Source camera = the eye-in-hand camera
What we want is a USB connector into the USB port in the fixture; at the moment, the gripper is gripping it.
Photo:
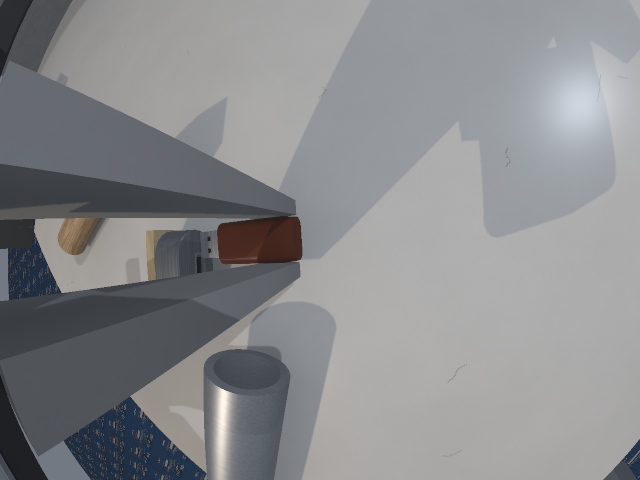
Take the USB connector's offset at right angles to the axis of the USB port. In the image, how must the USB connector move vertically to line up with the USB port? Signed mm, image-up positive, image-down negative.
-11 mm
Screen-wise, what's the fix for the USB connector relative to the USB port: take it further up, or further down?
Take it further down on the screen.
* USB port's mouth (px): (200, 267)
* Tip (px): (203, 245)
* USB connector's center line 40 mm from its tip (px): (277, 239)
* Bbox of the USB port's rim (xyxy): [196, 254, 204, 281]
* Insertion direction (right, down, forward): [-0.94, 0.02, 0.34]
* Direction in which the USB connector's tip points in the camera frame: [-0.93, 0.06, 0.36]
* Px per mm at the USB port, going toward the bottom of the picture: 2.2
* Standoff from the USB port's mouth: 2 mm
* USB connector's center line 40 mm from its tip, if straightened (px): (278, 243)
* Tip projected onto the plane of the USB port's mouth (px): (201, 245)
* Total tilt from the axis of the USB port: 3°
